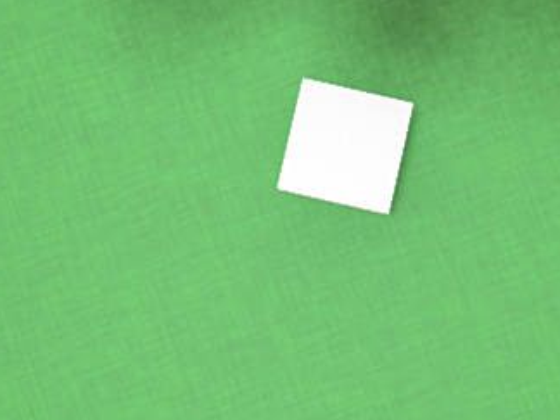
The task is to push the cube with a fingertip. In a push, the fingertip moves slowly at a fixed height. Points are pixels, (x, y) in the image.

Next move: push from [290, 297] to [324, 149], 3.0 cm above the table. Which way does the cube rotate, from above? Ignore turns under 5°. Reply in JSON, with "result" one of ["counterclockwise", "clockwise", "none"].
{"result": "clockwise"}
